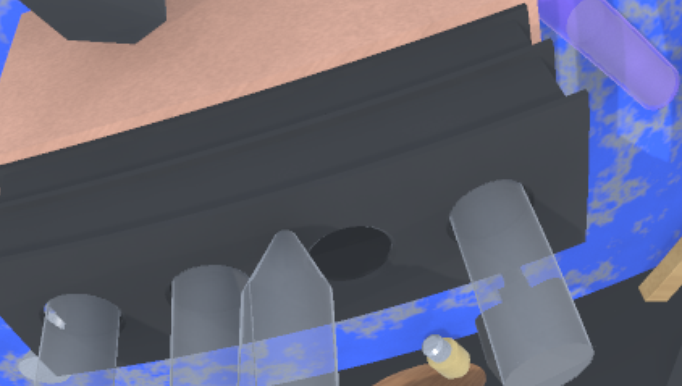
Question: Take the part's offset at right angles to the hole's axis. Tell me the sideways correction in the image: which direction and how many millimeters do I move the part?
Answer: Right, 12.2 mm
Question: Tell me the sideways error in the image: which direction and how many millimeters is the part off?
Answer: Left, 12.2 mm
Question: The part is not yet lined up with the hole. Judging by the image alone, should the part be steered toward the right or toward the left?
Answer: Toward the right
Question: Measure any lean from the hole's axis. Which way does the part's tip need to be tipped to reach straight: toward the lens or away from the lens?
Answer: Toward the lens, by 2°.
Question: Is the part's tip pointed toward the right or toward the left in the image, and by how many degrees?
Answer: Toward the right, 4°
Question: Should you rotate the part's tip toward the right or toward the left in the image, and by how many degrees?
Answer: Toward the left, 4°
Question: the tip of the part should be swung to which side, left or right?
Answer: left
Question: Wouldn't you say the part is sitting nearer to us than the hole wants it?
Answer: Yes
